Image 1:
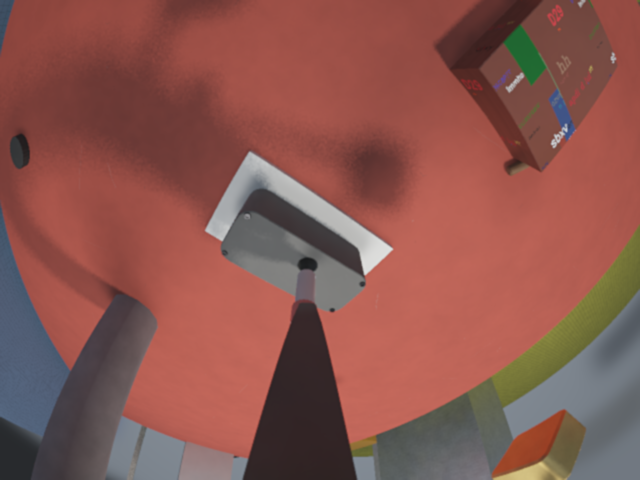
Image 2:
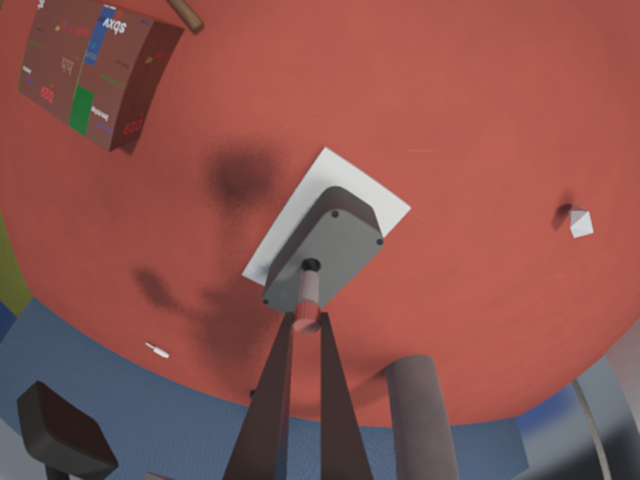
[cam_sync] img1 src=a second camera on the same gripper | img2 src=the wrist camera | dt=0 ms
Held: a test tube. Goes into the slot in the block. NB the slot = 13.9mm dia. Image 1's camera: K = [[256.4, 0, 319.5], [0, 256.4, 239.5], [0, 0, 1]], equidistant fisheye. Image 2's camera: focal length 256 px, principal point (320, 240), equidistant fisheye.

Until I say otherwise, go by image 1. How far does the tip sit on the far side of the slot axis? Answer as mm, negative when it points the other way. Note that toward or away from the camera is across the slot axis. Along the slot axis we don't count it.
0
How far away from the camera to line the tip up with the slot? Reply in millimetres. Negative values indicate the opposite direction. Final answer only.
0
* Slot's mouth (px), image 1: (307, 265)
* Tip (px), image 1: (306, 275)
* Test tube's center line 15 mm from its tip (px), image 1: (305, 291)
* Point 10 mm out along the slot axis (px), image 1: (307, 274)
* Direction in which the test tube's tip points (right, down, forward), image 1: [0.01, -0.55, 0.83]
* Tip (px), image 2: (309, 276)
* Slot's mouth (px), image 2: (310, 266)
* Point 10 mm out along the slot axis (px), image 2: (310, 275)
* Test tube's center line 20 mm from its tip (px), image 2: (308, 298)
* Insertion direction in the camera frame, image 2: [0.02, -0.56, 0.83]
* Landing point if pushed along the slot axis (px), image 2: (310, 266)
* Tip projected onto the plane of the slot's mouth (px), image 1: (307, 265)
